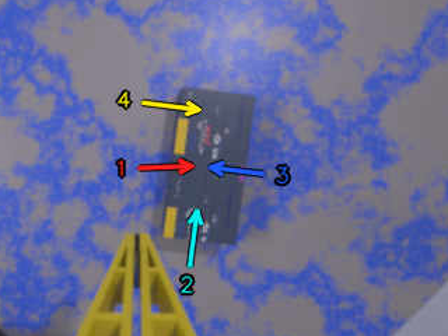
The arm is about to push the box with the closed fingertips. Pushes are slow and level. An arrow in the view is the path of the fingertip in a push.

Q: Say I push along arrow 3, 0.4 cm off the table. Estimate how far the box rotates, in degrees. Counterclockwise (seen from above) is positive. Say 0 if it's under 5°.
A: 0
